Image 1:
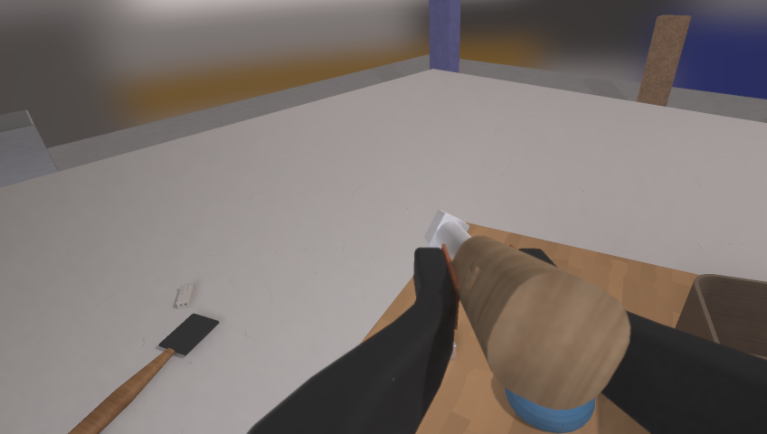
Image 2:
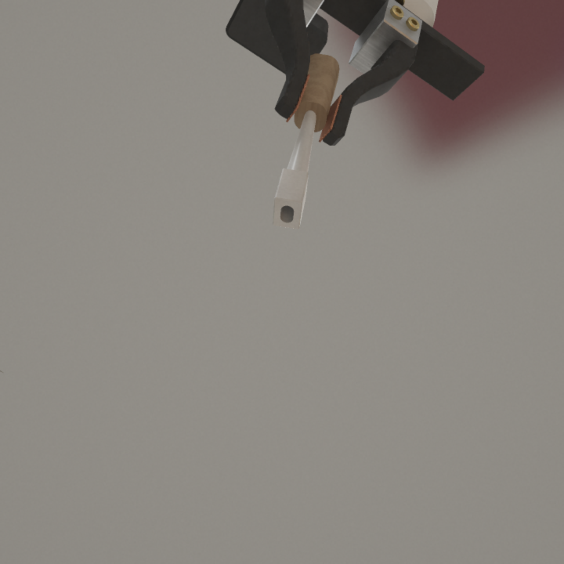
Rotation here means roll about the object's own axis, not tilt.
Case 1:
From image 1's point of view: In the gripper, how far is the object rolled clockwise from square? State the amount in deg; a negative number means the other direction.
26
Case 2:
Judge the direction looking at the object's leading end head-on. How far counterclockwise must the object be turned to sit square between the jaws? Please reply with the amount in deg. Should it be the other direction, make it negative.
-26
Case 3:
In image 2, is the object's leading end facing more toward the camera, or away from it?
toward
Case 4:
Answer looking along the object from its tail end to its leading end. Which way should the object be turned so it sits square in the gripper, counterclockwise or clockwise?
counterclockwise
